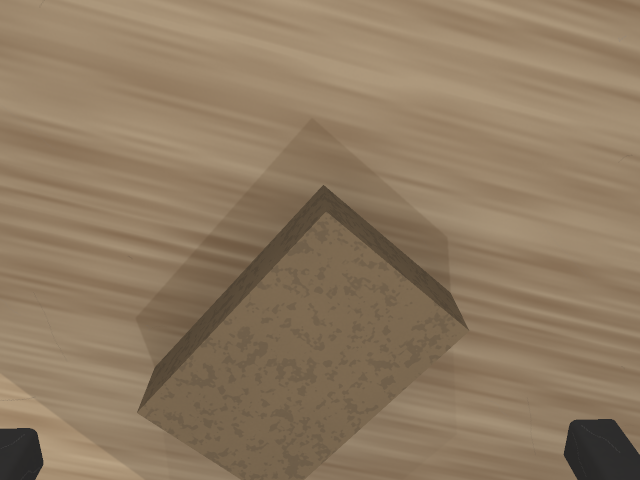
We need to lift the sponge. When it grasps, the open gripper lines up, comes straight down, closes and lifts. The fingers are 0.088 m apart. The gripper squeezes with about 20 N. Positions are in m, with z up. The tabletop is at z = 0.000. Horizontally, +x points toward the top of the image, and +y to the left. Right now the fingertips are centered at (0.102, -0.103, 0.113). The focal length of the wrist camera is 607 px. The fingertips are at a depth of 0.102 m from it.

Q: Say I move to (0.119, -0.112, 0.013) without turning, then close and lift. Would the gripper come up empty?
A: Yes.
